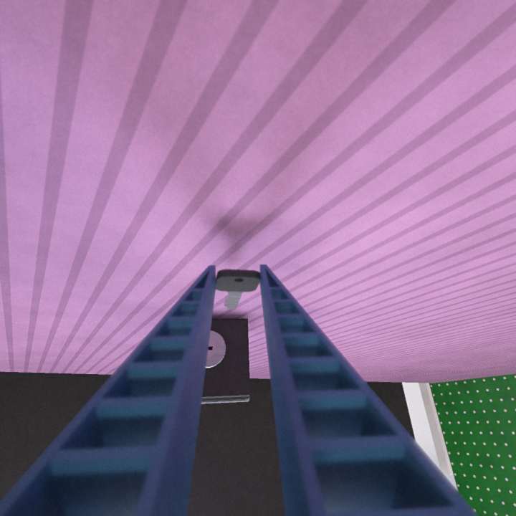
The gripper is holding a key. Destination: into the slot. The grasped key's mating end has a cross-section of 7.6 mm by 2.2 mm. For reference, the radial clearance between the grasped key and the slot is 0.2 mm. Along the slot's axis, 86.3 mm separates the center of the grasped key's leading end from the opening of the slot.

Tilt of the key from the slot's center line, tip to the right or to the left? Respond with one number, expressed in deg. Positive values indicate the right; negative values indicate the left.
-5.4
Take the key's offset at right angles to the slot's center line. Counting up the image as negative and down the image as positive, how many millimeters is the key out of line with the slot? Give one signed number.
-5.2 mm
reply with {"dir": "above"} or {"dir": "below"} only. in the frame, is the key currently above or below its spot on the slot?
{"dir": "above"}
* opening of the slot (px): [207, 348]
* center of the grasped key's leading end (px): [228, 306]
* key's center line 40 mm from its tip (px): [237, 280]
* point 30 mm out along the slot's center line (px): [205, 339]
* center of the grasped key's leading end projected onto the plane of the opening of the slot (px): [228, 341]
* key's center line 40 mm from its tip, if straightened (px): [229, 277]
